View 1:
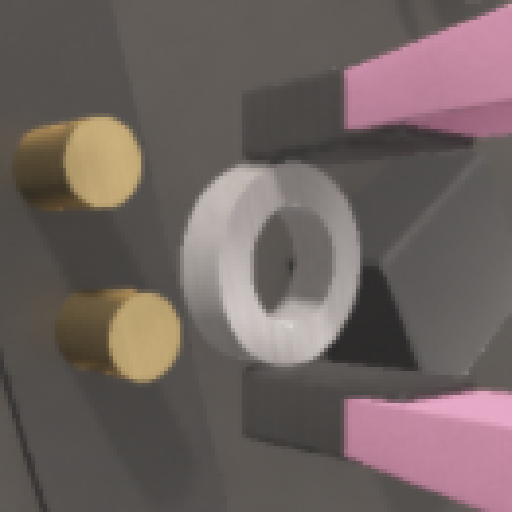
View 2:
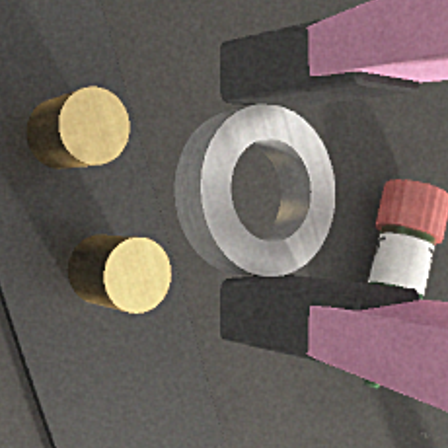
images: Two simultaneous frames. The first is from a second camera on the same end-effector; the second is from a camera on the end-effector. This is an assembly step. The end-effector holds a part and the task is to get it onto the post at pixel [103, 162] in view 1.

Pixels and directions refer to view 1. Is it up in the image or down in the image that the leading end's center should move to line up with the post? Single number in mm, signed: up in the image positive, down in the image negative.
14.5
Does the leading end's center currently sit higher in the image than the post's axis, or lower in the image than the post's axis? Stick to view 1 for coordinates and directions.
lower
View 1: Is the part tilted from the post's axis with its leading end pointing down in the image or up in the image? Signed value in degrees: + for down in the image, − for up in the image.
-1.9
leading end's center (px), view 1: (254, 261)
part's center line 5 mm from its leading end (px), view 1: (283, 264)
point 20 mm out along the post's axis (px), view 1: (188, 152)
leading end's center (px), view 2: (243, 192)
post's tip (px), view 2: (138, 275)
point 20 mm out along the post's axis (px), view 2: (198, 284)
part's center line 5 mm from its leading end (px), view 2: (264, 190)
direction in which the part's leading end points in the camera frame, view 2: [-0.49, 0.05, 0.87]
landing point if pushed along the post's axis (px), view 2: (135, 196)
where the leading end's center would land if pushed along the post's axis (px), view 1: (104, 257)
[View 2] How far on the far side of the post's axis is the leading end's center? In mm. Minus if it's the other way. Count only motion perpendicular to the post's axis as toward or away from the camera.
-1.5
